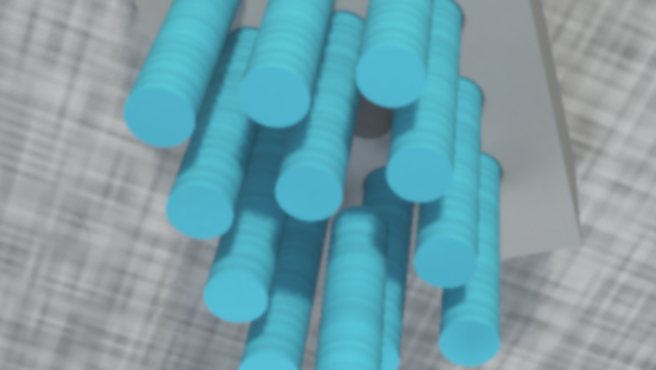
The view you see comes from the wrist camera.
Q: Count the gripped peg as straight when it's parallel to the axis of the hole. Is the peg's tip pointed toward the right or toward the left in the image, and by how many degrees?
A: Toward the left, 2°

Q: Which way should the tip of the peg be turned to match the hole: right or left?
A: Right

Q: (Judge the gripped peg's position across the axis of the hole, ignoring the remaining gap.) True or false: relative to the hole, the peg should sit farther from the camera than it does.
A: False

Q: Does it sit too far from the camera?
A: Yes.

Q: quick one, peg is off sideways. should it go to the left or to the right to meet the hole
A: to the left

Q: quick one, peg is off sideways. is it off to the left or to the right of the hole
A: to the right
